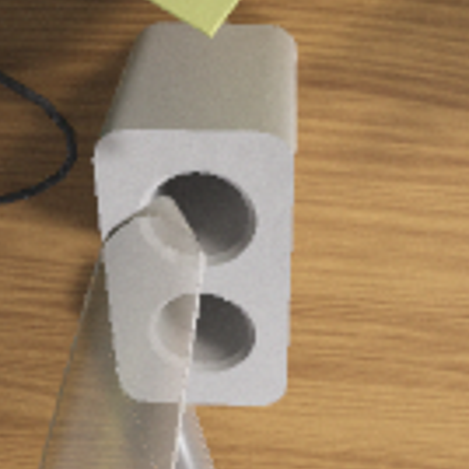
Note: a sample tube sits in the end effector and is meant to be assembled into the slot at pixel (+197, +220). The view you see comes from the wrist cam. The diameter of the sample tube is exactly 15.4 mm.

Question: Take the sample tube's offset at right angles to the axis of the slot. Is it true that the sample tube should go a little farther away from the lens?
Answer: Yes
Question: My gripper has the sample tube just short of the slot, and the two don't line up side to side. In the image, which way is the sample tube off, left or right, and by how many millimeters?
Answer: Left, 6 mm
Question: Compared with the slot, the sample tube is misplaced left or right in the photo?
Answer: Left
